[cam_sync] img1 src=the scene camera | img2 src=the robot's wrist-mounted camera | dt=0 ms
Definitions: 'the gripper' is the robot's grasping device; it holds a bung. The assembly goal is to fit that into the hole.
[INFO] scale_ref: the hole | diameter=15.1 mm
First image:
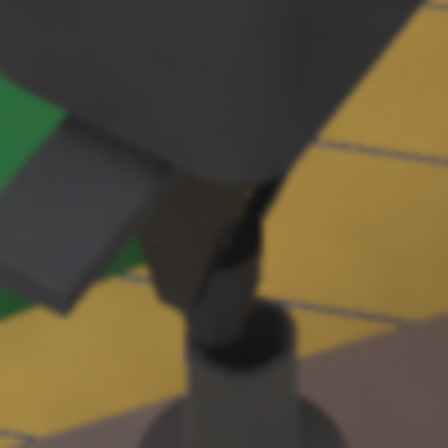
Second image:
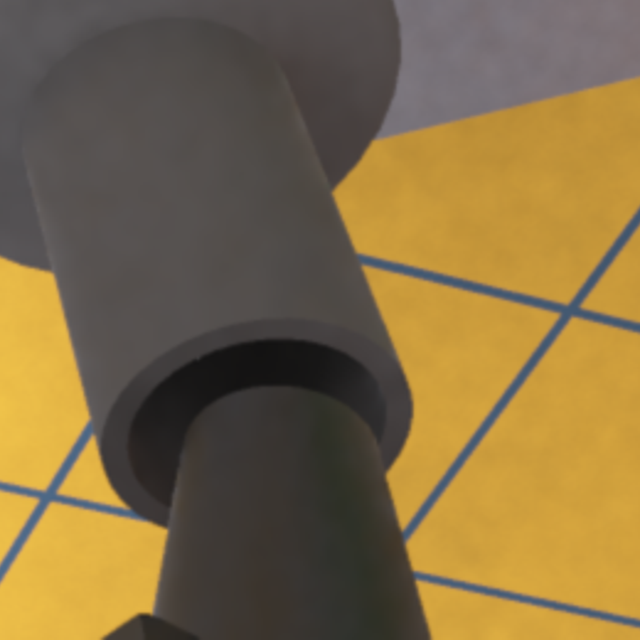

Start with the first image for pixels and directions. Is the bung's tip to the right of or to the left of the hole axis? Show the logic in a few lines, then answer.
Leading end at [216, 316], hole at [241, 334]
Gap along the axis ≈ 5.4 mm
Pushed straight in, it lands at [217, 339]
Its miss has a component of 24.3 px left
Scale that way ≈ 6.27 px/mm
Offset = 24.3 / 6.27 = 3.9 mm
Answer: left

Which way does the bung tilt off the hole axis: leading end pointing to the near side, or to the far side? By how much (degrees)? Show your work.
If it were straight, the bung would be seen about 43° from end-on
It's seen about 30° from end-on
Its back end leans 43 - 30 = 13° to the near side, so its leading end points to the far side
Answer: far side, 13 degrees

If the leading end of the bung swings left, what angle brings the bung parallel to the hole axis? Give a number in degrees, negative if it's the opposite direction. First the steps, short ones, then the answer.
Leading end at [216, 316]
10 mm back along its center line: [216, 283]
If it were straight, that would be at [215, 272]
The difference has a component of 0.3 px right
At about 6.41 px/mm, that's 0.3 / 6.41 = 0.0 mm
Its back end leans asin(0.0 / 10) = 0° that way
Answer: 0

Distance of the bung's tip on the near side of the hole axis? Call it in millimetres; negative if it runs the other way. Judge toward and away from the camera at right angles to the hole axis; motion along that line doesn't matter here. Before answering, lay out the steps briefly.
The first image: leading end at [216, 316], hole at [241, 334]
The second image: leading end at [280, 456], hole at [256, 432]
Let g be the gap along the axis, d the offset away from the first image's camera, and s the offset to the right in the first image
s ≈ -3.9 mm
In the first image it looks 2.9 mm out along the axis: 0.68 g + 0.74 d = 2.9
In the second image it looks 0.8 mm across the axis (right is positive): 0.9 d - 0.43 s = 0.8
Solving: g = 5.3 mm, d = -1.0 mm
Answer: 1.0
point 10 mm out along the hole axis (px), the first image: [240, 291]
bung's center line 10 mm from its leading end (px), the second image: [287, 600]
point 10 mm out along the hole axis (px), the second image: [302, 572]
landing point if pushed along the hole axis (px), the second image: [256, 384]
